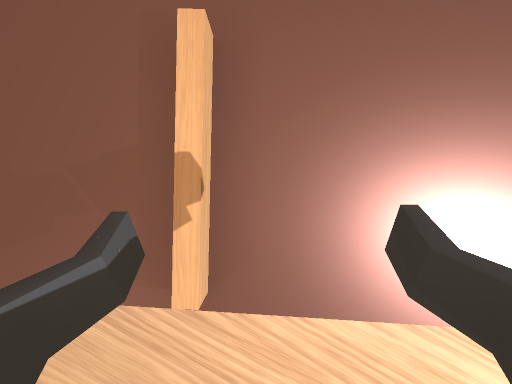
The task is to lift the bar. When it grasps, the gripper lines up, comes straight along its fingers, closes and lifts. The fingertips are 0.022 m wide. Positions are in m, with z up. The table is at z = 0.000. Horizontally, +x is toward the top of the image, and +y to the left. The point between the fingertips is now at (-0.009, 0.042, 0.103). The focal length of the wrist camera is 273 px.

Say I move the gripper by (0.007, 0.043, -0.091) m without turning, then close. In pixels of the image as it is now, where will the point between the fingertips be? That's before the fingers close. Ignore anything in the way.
(201, 200)

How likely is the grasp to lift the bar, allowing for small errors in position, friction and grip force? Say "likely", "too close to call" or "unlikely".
likely

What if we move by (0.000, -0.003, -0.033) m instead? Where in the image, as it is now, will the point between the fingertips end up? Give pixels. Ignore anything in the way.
(268, 221)

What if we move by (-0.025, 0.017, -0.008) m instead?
(219, 292)

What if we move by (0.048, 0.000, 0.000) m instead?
(263, 97)

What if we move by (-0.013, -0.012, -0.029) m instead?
(289, 249)

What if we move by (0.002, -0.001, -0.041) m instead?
(264, 215)

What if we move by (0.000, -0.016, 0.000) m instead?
(308, 231)

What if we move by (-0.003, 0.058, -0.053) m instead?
(159, 221)

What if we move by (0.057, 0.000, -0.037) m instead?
(262, 106)
